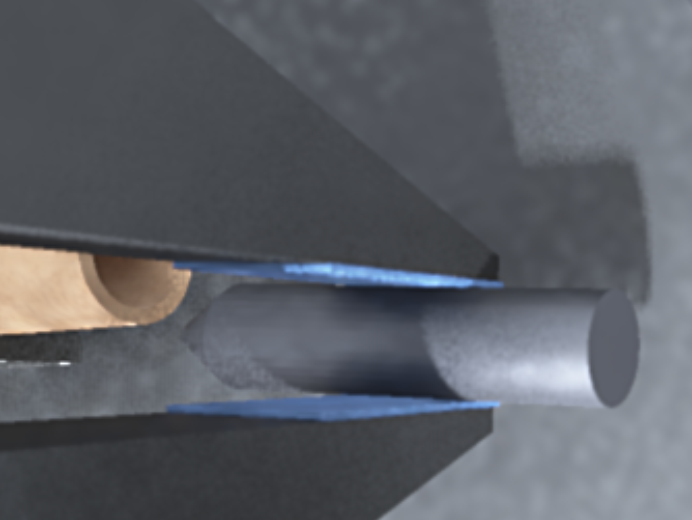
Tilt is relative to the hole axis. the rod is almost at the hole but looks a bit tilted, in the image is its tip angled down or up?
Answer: its tip is angled up.
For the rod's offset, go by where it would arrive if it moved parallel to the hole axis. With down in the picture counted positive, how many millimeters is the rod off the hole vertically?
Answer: 8.7 mm
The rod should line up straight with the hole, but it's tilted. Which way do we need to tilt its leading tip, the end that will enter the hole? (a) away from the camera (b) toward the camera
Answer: b
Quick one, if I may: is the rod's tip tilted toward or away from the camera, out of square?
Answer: Away
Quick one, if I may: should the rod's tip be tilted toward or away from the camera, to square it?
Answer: Toward
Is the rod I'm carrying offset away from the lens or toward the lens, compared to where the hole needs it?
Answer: It's offset toward the lens.
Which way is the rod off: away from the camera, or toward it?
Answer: toward
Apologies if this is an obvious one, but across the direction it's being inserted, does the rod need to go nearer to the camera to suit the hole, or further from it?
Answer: further
